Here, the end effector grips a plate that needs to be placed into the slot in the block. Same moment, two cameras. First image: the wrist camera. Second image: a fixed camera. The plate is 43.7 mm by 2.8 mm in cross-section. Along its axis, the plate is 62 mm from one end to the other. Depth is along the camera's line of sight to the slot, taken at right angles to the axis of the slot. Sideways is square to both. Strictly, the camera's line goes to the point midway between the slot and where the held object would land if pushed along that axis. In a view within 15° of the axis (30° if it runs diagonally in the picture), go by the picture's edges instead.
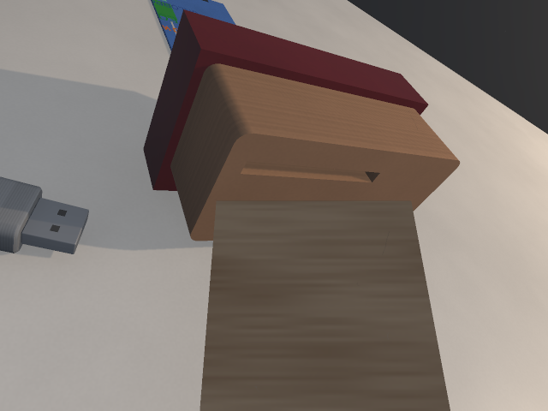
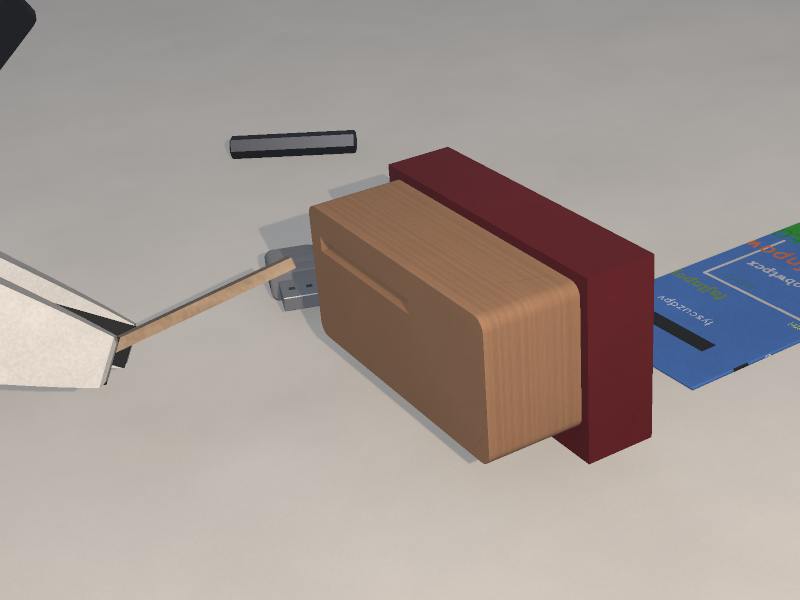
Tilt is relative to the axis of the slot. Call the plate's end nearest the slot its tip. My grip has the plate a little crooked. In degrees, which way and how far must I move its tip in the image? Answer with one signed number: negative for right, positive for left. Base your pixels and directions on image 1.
22°
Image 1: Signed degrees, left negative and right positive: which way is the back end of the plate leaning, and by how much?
-22°
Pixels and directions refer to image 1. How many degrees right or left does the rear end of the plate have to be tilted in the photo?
22° right.
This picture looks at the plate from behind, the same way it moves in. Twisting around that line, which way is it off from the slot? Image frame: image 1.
Counterclockwise.
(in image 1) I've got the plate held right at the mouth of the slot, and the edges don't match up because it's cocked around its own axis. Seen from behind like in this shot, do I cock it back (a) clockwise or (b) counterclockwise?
a
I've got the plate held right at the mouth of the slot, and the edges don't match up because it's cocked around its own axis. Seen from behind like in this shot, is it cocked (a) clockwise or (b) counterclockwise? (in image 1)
b
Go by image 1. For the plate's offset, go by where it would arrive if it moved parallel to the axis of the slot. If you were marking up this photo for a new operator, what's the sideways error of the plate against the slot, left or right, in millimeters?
Left, 4 mm
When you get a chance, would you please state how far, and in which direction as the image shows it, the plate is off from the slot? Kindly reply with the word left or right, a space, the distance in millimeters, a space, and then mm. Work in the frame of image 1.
left 4 mm
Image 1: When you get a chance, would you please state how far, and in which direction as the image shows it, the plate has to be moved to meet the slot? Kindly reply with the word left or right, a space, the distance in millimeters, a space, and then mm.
right 4 mm
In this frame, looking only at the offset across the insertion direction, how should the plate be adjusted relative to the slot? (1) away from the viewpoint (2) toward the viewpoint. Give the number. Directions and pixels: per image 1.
1
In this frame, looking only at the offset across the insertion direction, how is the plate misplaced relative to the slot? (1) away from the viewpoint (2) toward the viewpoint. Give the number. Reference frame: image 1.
2
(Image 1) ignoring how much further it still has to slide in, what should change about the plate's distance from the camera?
make it farther
